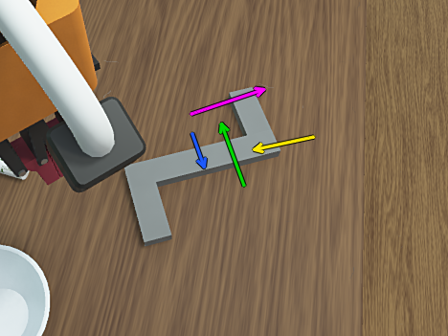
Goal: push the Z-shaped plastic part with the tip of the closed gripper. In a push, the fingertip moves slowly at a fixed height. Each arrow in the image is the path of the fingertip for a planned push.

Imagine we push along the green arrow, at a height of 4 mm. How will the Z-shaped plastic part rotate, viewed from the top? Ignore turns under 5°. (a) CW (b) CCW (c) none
b
